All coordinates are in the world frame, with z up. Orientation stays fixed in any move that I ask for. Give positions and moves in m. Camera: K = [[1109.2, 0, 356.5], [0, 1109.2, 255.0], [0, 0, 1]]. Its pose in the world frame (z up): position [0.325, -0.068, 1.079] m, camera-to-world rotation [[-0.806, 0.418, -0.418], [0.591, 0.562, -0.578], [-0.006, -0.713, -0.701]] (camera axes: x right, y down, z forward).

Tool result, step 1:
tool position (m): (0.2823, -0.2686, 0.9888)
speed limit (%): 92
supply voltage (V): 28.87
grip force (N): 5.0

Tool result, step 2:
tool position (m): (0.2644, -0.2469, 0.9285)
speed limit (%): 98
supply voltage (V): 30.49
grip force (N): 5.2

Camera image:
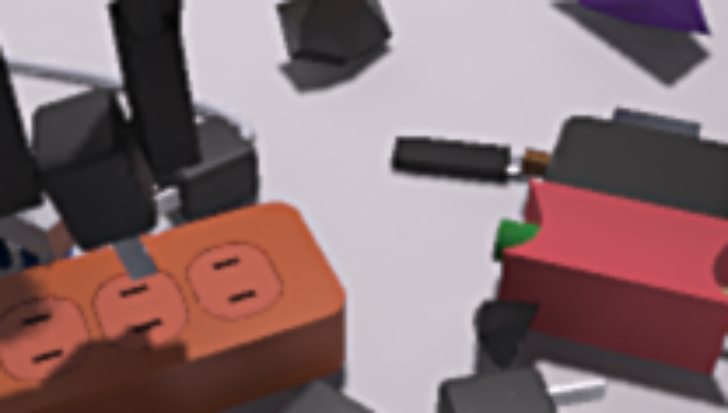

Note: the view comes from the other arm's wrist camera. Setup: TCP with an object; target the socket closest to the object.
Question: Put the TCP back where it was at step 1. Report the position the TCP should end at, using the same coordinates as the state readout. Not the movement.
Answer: (0.2823, -0.2686, 0.9888)
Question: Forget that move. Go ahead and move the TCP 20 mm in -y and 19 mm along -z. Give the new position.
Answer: (0.2644, -0.2669, 0.9095)
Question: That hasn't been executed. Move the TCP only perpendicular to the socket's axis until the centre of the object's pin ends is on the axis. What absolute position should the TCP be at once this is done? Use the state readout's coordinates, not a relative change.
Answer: (0.2657, -0.2522, 0.9285)
